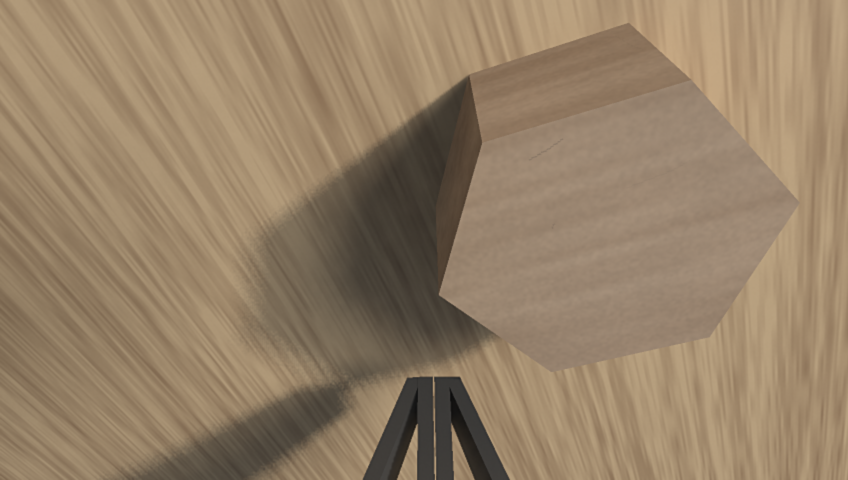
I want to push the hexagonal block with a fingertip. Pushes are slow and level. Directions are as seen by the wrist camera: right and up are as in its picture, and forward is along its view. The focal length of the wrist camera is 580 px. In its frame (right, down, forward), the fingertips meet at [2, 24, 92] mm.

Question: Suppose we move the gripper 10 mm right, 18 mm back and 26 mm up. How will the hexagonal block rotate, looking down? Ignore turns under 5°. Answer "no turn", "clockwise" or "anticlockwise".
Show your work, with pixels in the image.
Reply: The push goes from [433, 392] to [512, 221].
In the image, it goes mostly up.
The center of mass is at [588, 204]. Projected to the push's height, it's at [593, 215].
The push's line passes left of the center of mass.
Pushing up, left of the center of mass, turns it clockwise.
Answer: clockwise

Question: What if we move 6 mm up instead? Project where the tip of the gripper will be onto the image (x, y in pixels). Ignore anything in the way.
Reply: [433, 357]
